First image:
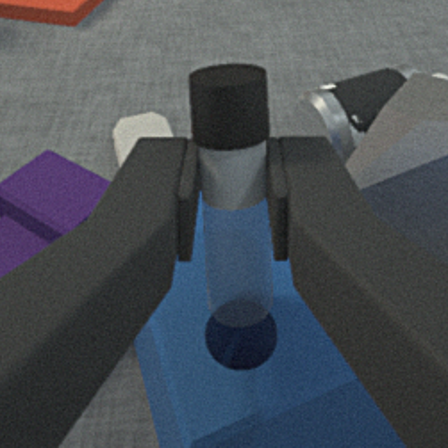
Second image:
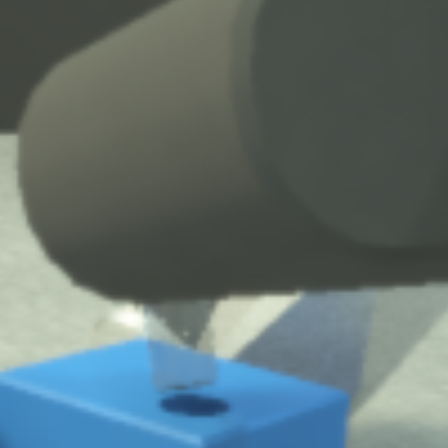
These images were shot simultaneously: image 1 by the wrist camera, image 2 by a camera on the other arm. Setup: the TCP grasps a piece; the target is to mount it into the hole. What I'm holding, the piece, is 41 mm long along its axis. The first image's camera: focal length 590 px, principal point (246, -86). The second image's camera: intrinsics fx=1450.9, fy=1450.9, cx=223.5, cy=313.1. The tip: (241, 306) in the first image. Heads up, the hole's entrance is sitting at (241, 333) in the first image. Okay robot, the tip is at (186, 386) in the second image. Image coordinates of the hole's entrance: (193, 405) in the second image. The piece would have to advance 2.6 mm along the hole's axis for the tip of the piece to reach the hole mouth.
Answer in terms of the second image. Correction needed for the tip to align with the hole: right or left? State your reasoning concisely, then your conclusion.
Tip at (186, 386), hole at (193, 405)
Gap along the axis ≈ 2.6 mm
Pushed straight in, it lands at (185, 400)
Its miss has a component of 8.4 px left
Scale that way ≈ 5.74 px/mm
Offset = 8.4 / 5.74 = 1.5 mm
Answer: right
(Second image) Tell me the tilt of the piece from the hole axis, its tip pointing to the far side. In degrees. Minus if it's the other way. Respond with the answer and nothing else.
-12
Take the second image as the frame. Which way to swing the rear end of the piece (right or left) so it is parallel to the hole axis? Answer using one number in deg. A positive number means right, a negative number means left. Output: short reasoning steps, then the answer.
Tip at (186, 386)
10 mm back along its center line: (179, 329)
If it were straight, that would be at (190, 331)
The difference has a component of 11.0 px left
At about 5.75 px/mm, that's 11.0 / 5.75 = 1.9 mm
Its rear end leans asin(1.9 / 10) = 11° that way, so its tip points right
Answer: 11
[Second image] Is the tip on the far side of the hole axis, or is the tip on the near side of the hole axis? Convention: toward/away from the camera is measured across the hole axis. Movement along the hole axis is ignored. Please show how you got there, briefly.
The second image: tip at (186, 386), hole at (193, 405)
The first image: tip at (241, 306), hole at (241, 333)
Let g be the gap along the axis, d the offset away from the second image's camera, and s the offset to the right in the second image
s ≈ -1.5 mm
In the second image it looks 3.2 mm out along the axis: 0.96 g + 0.3 d = 3.2
In the first image it looks 3.9 mm out along the axis: 0.61 g + 0.7 d - 0.38 s = 3.9
Solving: g = 2.5 mm, d = 2.5 mm
Answer: far side
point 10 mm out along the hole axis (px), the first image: (241, 288)
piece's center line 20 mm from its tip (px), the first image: (234, 192)
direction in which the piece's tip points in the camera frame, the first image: [0.06, 1.00, 0.01]
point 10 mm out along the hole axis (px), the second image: (197, 349)
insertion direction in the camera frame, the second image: [-0.06, 0.97, 0.23]
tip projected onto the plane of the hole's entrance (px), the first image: (241, 317)
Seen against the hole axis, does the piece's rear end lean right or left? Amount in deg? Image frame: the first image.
4 deg left
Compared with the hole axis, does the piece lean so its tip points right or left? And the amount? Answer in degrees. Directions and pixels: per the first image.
4 deg right
